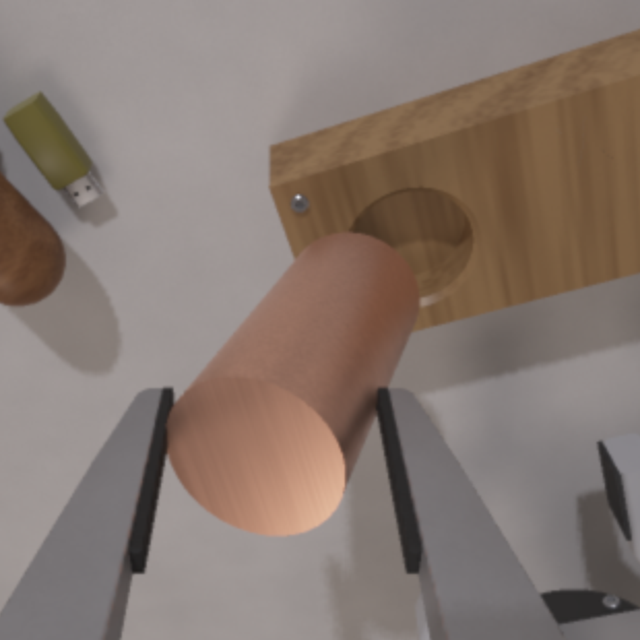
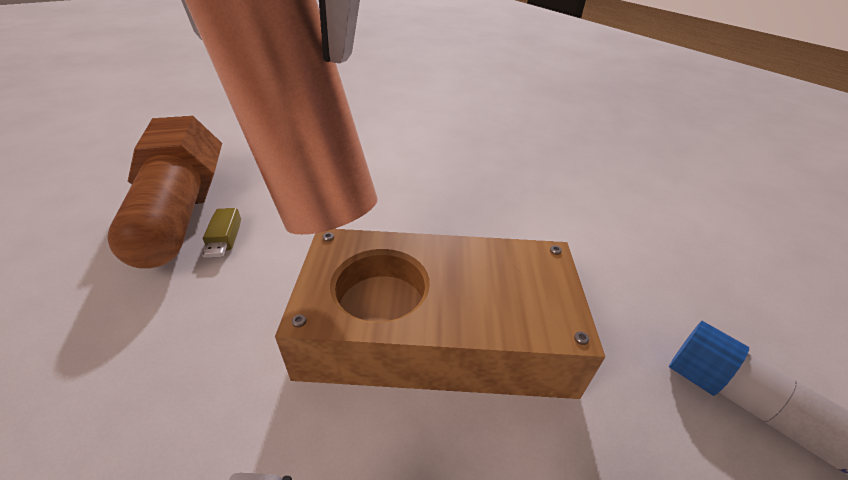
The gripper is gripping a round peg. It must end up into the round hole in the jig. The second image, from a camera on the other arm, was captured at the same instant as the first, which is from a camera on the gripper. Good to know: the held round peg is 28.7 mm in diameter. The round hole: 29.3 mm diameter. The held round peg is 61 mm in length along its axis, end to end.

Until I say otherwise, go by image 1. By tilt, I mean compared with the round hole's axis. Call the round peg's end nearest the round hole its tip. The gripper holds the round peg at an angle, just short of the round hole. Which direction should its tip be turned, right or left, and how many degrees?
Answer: Left, 16.5 degrees
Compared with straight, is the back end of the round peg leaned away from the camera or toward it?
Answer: Toward the camera
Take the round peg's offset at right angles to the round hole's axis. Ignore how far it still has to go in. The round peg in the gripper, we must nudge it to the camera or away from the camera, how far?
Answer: Away from the camera, 5.8 mm.
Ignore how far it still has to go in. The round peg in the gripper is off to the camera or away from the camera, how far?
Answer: To the camera, 5.8 mm.
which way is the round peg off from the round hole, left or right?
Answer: left
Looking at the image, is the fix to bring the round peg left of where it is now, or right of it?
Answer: The fix is to bring it right.
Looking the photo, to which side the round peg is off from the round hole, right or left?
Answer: Left
